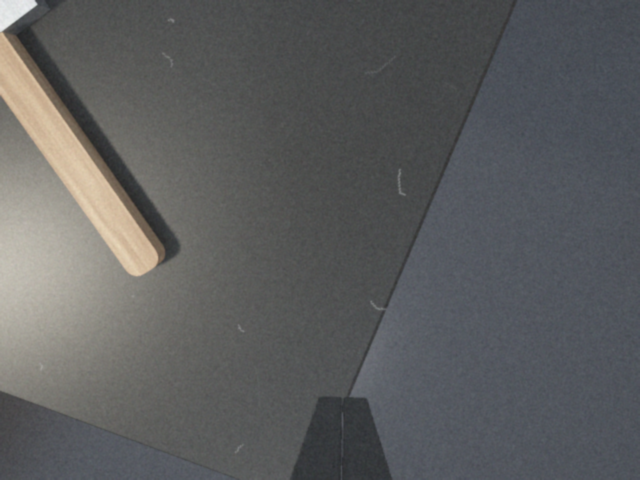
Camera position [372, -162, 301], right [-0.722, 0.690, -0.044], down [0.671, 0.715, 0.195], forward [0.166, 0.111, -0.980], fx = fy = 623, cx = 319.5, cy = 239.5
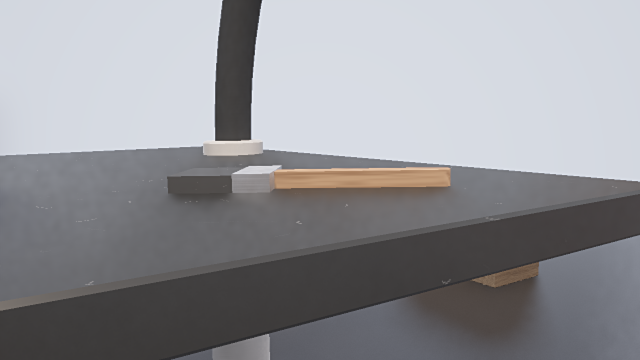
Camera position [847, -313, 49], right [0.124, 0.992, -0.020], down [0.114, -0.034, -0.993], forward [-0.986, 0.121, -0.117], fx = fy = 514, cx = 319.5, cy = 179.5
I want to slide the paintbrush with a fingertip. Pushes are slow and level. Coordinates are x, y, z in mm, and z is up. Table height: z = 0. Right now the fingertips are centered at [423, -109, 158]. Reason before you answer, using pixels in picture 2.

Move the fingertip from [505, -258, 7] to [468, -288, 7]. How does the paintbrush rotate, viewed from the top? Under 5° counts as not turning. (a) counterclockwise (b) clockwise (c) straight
Center of mass: [277, 178]
Path: [338, 181] to [290, 176]
Looking along the push, its line passes 8 mm right of the center of mass.
Pushing on the right turns it counterclockwise.
Answer: a
